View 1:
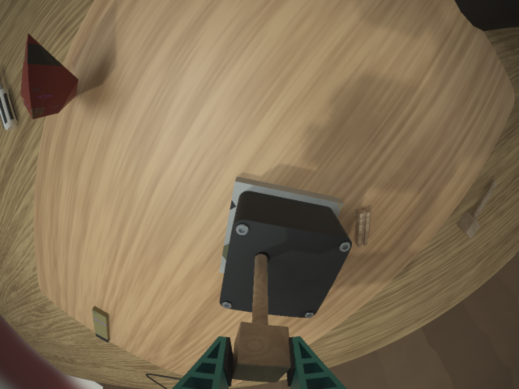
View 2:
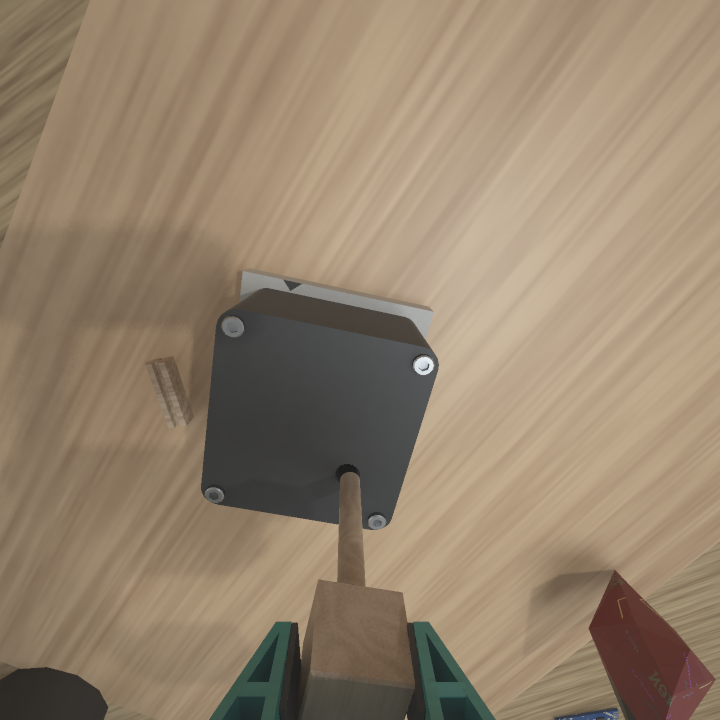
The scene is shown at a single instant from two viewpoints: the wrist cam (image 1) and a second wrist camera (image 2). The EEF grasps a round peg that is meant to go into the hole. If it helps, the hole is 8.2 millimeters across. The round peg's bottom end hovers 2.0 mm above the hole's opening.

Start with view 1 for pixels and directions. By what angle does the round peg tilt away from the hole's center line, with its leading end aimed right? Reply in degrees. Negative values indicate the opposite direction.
0.6
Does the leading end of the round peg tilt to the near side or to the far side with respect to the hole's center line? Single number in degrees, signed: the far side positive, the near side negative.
-2.7
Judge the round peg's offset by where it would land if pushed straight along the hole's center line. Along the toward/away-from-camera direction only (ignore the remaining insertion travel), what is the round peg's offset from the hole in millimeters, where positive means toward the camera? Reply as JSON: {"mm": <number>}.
{"mm": 1}
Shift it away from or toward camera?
Away
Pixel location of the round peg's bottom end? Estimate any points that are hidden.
(261, 258)
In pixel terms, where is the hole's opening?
(262, 258)
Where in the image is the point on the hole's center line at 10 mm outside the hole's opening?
(262, 269)
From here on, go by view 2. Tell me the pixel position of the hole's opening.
(347, 474)
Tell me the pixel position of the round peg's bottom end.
(349, 480)
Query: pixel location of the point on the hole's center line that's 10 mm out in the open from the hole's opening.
(346, 493)
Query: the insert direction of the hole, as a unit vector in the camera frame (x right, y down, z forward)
[-0.01, -0.33, 0.94]
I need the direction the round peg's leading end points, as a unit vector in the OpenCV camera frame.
[-0.01, -0.29, 0.96]
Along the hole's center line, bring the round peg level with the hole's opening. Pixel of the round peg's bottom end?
(349, 476)
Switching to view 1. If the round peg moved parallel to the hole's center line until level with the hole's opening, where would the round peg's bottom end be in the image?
(261, 256)
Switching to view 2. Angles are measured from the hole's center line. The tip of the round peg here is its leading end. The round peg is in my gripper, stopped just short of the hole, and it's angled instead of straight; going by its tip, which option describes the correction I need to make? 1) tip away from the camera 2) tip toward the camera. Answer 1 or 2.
2
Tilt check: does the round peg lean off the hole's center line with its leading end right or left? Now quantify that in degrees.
left, 0.5 deg
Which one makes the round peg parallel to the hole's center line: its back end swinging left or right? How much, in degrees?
left, 0.5 deg
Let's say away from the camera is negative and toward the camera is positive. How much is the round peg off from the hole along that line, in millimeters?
-1 mm
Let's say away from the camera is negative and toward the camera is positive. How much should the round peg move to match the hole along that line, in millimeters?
+1 mm
